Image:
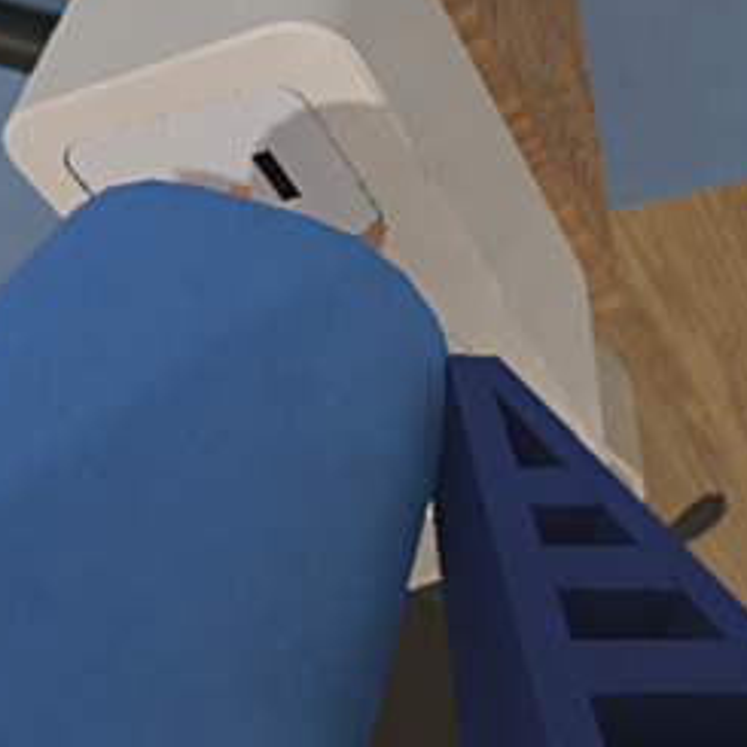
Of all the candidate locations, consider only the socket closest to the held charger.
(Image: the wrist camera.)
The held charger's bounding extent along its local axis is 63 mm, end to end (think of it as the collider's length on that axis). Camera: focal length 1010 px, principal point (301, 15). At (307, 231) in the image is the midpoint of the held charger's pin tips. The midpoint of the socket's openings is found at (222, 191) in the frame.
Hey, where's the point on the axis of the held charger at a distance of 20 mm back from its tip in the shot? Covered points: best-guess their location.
(222, 381)
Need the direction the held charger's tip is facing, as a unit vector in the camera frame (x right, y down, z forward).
[0.31, -0.35, 0.88]
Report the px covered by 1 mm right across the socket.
9.7
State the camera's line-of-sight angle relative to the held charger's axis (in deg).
38
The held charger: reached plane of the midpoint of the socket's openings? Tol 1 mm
no
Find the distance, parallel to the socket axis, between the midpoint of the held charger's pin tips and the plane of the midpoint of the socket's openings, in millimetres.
11 mm
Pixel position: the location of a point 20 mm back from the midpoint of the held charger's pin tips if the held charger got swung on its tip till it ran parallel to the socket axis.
(274, 440)
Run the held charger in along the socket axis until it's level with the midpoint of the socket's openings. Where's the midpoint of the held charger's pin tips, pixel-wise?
(320, 147)
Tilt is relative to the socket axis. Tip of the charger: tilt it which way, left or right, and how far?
13° to the left
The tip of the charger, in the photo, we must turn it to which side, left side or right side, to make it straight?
left
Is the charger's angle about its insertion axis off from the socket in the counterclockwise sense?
No.
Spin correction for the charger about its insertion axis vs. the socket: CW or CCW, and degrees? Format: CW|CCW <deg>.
CCW 31
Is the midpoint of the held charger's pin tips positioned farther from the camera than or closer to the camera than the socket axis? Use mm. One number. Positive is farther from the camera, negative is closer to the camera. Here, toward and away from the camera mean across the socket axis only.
-9
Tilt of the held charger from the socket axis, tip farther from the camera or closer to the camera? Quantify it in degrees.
13° farther
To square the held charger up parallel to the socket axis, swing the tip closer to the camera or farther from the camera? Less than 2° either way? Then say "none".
closer
